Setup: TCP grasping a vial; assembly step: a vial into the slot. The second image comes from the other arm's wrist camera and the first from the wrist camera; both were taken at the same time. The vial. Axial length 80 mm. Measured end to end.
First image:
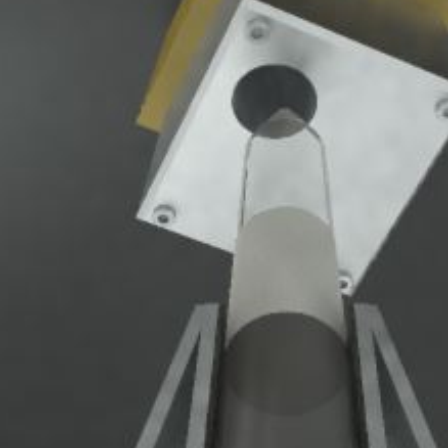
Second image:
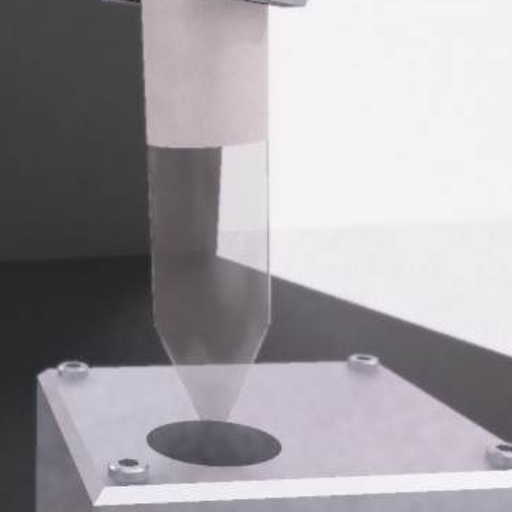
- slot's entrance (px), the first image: [274, 102]
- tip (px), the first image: [284, 116]
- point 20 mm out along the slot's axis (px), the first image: [272, 164]
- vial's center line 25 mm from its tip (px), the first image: [285, 190]
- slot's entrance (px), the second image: [213, 442]
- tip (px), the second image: [214, 418]
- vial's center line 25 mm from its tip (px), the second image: [210, 248]
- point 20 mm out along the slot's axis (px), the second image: [220, 304]
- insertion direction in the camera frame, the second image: [-0.01, 0.97, 0.23]
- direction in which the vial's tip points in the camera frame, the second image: [0.06, 0.96, 0.27]
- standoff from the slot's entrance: 2.5 mm
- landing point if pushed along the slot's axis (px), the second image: [213, 434]
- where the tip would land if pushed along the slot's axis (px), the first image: [284, 109]
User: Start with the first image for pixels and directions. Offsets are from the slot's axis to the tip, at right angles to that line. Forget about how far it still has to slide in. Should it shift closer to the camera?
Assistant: Yes
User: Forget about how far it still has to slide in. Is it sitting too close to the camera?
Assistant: No
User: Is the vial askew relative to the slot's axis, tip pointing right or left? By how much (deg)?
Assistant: 0°
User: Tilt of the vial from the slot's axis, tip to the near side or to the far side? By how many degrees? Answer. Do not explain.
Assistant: 5° to the far side
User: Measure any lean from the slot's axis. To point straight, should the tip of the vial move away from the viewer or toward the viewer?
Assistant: toward
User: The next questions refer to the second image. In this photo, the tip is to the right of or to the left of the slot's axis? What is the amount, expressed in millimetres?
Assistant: 0.1 mm left
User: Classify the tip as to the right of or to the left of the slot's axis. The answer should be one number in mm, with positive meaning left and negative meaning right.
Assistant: 0.1
